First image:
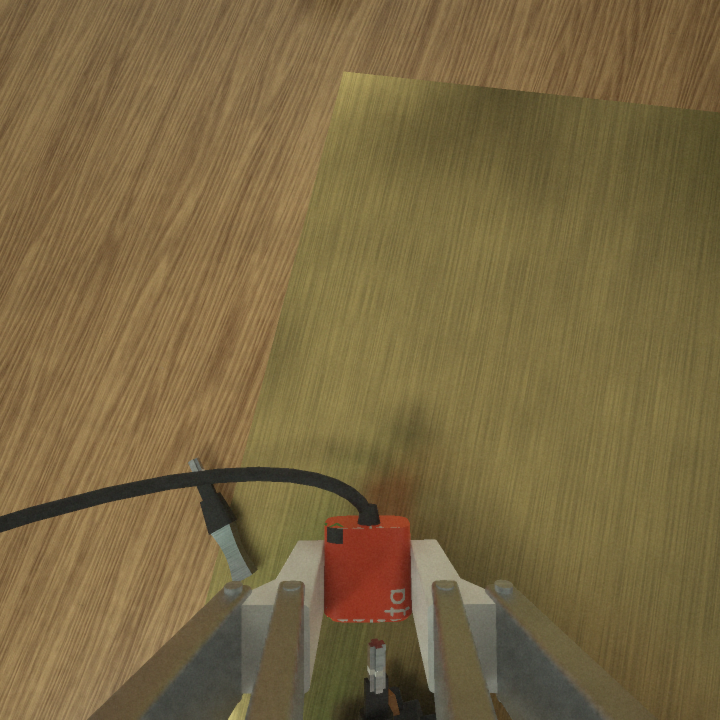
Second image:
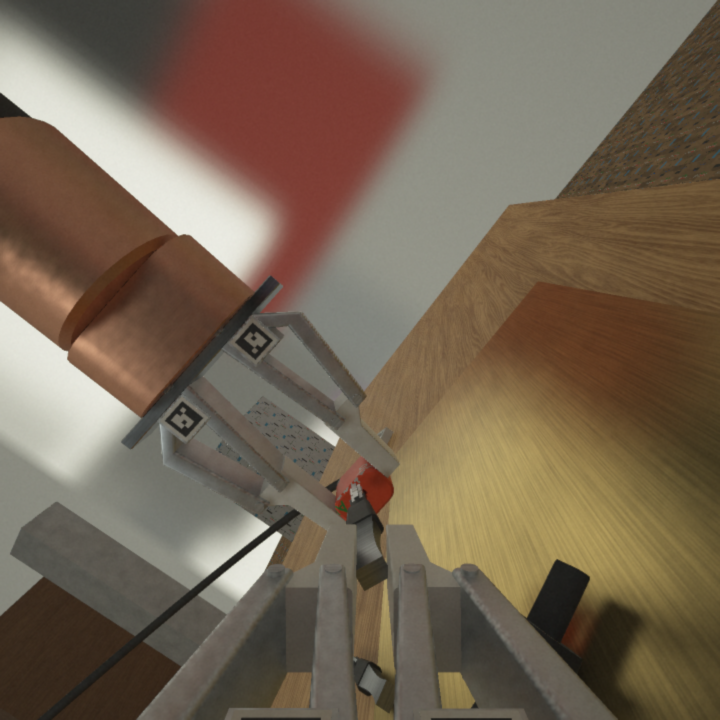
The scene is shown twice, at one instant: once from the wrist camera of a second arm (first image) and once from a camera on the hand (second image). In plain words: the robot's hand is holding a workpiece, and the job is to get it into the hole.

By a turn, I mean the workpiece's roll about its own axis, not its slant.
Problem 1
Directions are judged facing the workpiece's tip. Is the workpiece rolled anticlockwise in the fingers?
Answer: No

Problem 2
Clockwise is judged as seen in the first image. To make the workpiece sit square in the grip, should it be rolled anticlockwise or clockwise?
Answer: Anticlockwise
